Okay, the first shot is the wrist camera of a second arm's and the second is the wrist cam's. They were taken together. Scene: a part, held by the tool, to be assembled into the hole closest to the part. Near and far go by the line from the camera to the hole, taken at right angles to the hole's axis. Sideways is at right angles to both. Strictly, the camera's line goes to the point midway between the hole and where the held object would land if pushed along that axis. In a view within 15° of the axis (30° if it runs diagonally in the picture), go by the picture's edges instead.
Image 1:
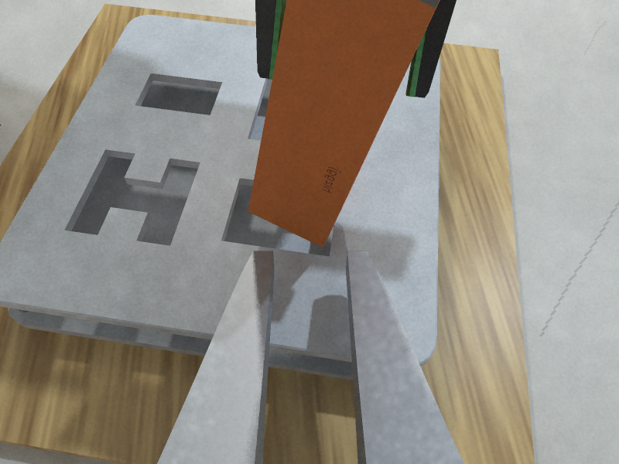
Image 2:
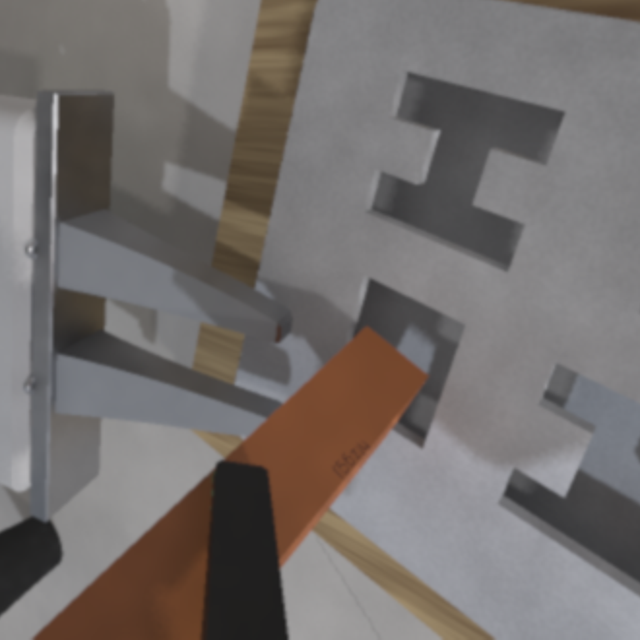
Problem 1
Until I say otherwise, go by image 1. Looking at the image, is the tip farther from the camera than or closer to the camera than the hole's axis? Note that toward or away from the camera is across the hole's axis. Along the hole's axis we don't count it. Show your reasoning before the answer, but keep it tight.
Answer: Image 1: tip at [295, 211], hole at [282, 215]
Image 2: tip at [378, 381], hole at [393, 360]
Let g be the gap along the axis, d the offset away from image 1's camera, and s the offset to the right in image 1
s ≈ 3.5 mm
In image 1 it looks 0.8 mm out along the axis: 0.57 g + 0.82 d - 0.02 s = 0.8
In image 2 it looks 4.8 mm out along the axis: 0.57 g - 0.5 d + 0.65 s = 4.8
Solving: g = 3.3 mm, d = -1.3 mm
Final answer: Closer
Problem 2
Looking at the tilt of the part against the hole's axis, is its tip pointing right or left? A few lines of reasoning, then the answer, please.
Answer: Tip at [295, 211]
50 mm back along its center line: [347, 56]
If it were straight, that would be at [295, 47]
The difference has a component of 51.5 px right
At about 5.7 px/mm, that's 51.5 / 5.7 = 9.0 mm
Its tail end leans asin(9.0 / 50) = 10° that way, so its tip points left
Final answer: Left
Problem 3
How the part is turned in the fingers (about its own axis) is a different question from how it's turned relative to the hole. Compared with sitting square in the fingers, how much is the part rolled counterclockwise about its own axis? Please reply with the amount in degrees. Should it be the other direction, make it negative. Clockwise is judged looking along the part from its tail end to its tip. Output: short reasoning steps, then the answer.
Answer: Across its tip, its midline runs from [262, 196] to [328, 227]
Square in the fingers, that would run from [259, 202] to [331, 220]
So it's rolled about 14° clockwise
Final answer: -14
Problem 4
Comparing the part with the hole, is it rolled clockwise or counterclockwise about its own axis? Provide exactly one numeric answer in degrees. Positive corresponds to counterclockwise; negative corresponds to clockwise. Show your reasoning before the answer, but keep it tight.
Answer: Across its tip, its midline runs from [262, 196] to [328, 227]
Matched to the hole, that would run from [259, 202] to [331, 220]
So it's rolled about 14° clockwise
Final answer: -14
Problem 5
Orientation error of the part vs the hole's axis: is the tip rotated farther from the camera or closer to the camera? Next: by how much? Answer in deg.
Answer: 1° farther
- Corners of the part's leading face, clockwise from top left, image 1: [272, 180], [336, 211], [320, 245], [252, 212]
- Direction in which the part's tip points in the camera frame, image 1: [-0.21, 0.51, 0.83]
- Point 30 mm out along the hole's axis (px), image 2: [309, 428]
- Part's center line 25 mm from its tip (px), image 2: [304, 461]
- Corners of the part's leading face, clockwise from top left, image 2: [371, 329], [425, 372], [384, 430], [337, 388]
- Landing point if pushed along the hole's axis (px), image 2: [385, 374]
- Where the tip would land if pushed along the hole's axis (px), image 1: [295, 218]
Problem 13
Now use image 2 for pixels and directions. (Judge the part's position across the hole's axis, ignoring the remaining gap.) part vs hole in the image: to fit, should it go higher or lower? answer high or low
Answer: high
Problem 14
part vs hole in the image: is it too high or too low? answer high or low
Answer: low
